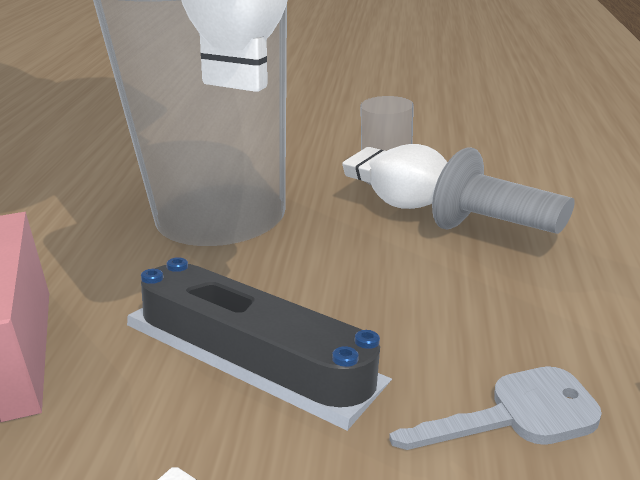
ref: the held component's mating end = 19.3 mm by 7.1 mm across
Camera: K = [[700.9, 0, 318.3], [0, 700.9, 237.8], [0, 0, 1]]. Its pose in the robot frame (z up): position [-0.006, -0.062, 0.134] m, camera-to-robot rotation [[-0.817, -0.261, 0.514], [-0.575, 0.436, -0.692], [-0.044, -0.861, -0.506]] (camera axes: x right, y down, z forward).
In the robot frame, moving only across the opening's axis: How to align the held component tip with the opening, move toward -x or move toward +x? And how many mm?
3.1 mm +x
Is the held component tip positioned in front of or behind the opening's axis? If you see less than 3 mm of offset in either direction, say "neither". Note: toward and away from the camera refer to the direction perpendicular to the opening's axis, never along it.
neither
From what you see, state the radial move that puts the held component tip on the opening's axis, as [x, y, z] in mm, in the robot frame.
[3.1, 3.7, 0.6]
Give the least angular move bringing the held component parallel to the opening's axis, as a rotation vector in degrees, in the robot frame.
[1, -2, 0]
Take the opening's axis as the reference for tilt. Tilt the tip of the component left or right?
Left
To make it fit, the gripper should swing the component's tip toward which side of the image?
Left
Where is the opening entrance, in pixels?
(222, 295)
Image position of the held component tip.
(237, 85)
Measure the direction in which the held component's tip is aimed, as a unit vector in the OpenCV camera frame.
[-0.01, 0.92, 0.39]
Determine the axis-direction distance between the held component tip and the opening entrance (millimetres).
62.5
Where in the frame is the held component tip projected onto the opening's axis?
(219, 85)
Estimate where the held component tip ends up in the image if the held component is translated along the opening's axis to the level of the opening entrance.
(238, 294)
